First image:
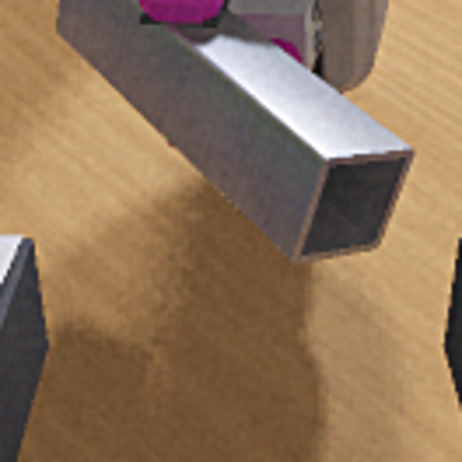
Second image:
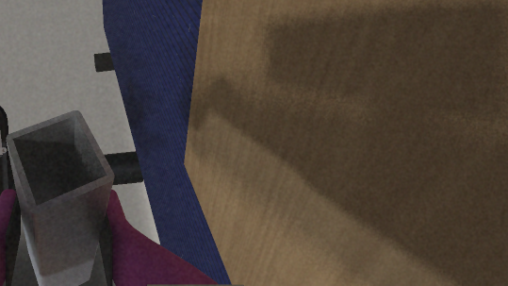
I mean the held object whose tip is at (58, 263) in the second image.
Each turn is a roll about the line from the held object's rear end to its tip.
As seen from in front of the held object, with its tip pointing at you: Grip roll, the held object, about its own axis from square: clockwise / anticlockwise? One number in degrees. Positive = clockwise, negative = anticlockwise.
23

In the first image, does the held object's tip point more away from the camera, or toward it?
Toward
